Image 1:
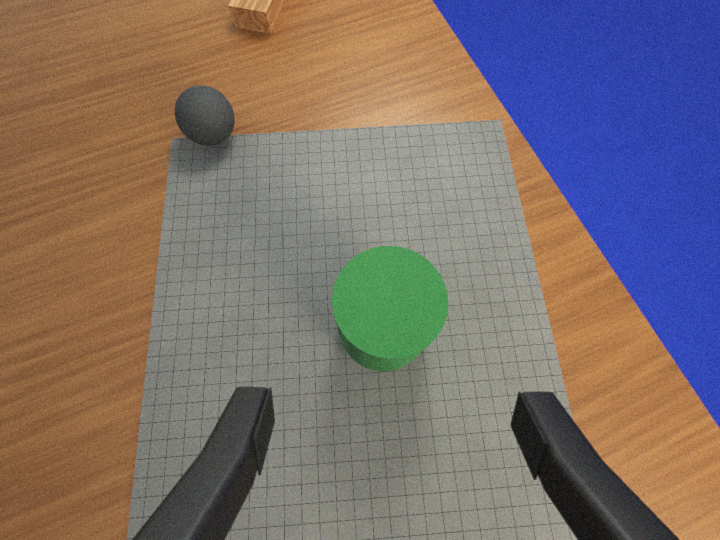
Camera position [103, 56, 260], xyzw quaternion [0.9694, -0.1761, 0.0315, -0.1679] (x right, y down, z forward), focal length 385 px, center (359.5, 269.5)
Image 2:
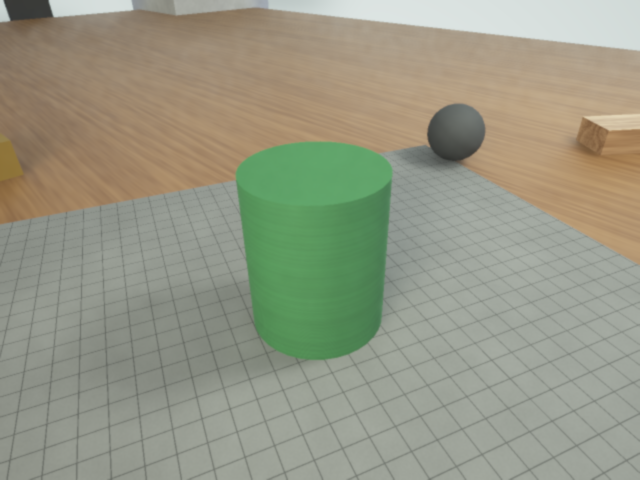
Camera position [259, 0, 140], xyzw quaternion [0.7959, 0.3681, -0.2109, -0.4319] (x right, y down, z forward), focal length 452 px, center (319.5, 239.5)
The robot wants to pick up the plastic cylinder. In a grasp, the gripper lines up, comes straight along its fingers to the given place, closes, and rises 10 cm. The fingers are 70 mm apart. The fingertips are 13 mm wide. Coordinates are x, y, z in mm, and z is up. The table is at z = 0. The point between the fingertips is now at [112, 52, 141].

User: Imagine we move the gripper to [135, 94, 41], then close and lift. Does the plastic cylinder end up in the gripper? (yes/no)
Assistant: yes

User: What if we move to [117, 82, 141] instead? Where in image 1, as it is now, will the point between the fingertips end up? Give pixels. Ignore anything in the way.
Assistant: [371, 309]

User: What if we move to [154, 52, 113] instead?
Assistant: [491, 364]

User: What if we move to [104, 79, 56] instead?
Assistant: [345, 361]

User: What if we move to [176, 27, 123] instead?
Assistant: [595, 409]
